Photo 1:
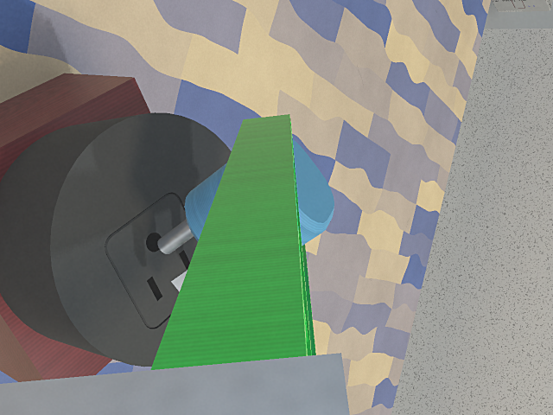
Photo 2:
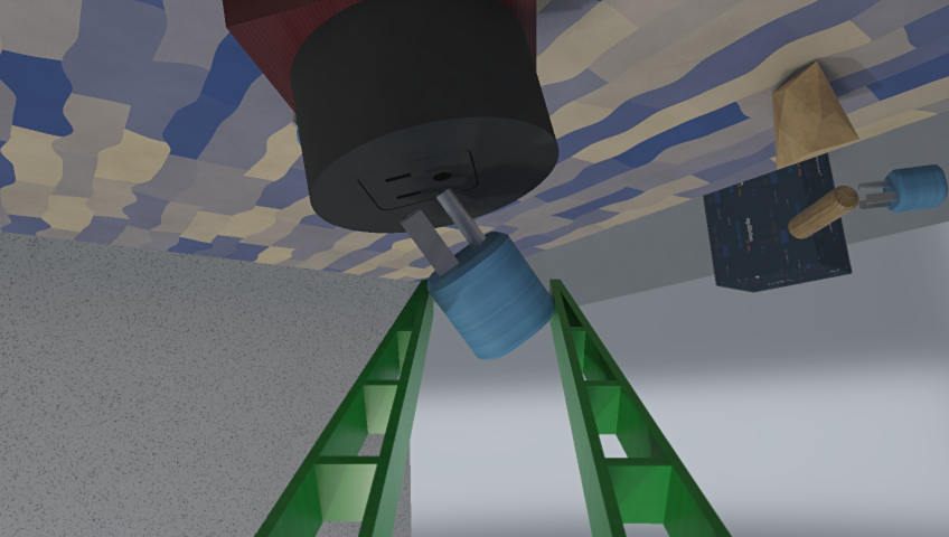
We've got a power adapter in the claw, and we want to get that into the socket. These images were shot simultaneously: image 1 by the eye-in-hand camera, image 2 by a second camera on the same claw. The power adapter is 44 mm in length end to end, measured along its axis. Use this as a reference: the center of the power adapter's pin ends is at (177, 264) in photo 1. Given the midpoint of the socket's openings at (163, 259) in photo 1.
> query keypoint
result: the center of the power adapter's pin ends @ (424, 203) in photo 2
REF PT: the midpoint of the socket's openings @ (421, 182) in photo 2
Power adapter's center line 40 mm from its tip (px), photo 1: (288, 184)
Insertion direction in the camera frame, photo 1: [-0.74, -0.01, 0.67]
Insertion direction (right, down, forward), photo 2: [-0.22, -0.94, 0.26]
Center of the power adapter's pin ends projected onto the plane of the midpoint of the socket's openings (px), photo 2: (419, 181)
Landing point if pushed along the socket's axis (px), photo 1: (162, 262)
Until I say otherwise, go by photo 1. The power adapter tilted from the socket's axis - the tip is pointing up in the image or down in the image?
Down
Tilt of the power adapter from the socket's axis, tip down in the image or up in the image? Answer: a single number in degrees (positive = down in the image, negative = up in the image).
33
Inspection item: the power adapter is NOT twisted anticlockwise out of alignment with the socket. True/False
True
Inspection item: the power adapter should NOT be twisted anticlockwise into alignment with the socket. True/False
False
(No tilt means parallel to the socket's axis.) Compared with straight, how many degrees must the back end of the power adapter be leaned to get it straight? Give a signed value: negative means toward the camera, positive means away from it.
-6°
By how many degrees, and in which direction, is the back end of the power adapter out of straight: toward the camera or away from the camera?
6°, away from the camera
